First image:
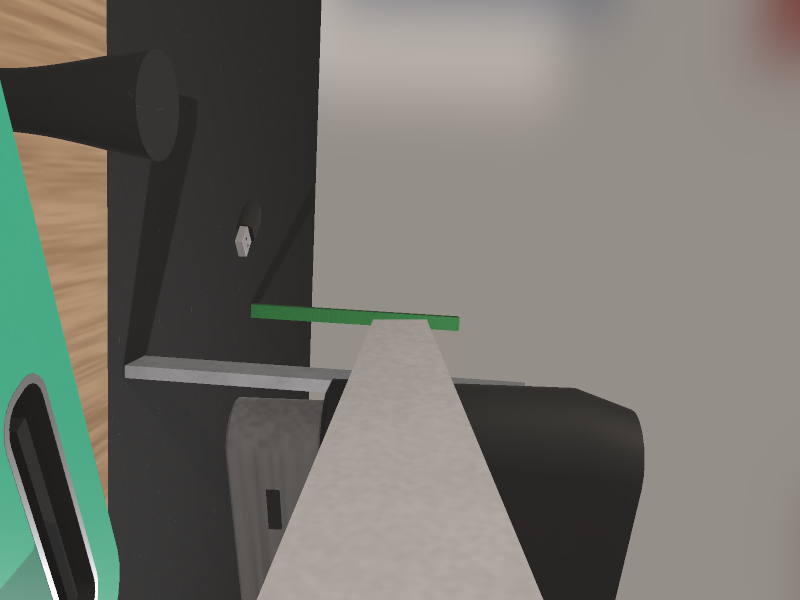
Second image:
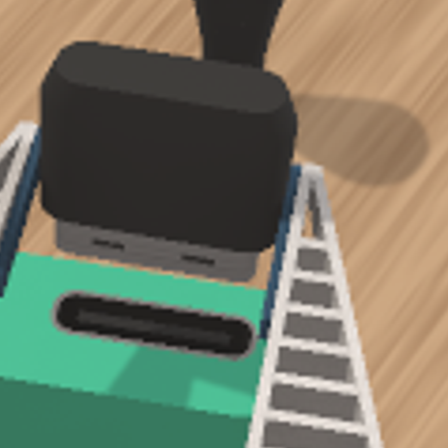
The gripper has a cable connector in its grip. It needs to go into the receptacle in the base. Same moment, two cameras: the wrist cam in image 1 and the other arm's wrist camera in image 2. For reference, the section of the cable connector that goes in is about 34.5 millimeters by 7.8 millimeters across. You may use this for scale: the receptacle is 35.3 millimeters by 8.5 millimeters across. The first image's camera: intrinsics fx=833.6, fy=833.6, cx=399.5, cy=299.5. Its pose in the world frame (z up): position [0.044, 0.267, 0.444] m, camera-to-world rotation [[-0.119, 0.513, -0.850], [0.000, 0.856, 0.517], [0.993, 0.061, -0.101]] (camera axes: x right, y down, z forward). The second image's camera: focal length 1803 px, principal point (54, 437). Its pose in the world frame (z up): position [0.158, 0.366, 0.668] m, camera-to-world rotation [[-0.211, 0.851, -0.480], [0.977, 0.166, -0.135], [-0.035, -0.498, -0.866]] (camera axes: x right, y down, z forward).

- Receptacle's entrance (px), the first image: (57, 520)
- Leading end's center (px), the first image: (243, 532)
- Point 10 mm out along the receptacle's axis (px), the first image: (146, 520)
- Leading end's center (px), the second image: (155, 251)
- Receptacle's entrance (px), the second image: (153, 324)
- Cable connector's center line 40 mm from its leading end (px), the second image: (170, 78)
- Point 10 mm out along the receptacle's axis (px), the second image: (155, 288)
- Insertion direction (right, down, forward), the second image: [0.01, 0.59, 0.81]
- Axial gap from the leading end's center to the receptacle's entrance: 21.2 mm
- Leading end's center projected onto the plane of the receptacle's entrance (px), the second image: (151, 332)
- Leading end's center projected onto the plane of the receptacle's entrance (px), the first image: (51, 531)

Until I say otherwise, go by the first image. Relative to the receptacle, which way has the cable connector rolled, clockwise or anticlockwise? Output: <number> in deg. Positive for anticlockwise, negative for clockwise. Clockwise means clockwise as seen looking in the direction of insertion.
0

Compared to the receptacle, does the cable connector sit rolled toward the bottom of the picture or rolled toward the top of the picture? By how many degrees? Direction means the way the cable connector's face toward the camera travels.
0°

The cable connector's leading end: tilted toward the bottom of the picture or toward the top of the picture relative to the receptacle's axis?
Up

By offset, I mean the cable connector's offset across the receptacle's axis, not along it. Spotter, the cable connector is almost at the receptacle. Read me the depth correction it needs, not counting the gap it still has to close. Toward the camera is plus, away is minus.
-1.2 mm

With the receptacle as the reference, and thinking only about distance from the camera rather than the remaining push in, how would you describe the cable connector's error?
Closer to the camera than the target
